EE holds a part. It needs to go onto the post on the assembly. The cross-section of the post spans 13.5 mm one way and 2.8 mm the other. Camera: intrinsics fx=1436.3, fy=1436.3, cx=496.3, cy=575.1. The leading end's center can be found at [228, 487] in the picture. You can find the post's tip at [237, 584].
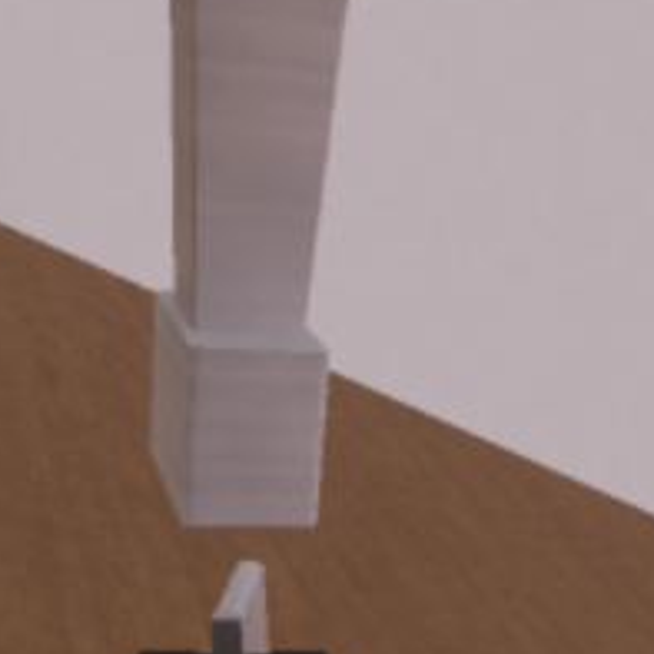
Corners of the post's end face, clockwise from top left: [240, 561], [254, 561], [233, 608], [218, 608]
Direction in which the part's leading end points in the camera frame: [-0.12, 0.93, 0.36]
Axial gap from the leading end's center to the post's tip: 9.1 mm
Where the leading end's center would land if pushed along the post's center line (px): [234, 577]

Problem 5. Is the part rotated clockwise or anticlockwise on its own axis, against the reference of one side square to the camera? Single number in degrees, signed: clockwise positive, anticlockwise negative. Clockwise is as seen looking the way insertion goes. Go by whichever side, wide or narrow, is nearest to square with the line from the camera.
-11

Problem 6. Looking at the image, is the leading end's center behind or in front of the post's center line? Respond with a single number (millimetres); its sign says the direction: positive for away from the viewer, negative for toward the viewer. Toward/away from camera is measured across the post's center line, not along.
1.8

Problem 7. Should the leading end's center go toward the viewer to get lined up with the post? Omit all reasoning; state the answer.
Yes

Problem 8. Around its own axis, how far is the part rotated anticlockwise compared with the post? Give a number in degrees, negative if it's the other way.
20

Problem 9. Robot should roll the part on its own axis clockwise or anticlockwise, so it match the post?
clockwise

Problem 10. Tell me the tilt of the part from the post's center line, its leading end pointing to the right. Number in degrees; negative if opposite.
-7

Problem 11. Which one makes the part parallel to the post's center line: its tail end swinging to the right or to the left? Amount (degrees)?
7° left
